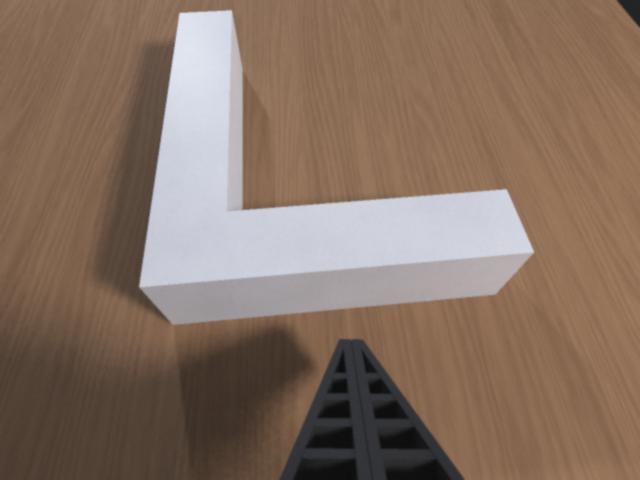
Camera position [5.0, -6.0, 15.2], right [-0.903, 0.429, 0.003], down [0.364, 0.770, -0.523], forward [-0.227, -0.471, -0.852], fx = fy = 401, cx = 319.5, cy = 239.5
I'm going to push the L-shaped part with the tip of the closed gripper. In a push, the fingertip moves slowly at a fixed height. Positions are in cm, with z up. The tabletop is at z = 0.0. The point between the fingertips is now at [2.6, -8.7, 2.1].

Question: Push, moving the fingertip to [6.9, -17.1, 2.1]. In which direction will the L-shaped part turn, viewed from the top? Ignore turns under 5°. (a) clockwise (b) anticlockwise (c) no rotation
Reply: a
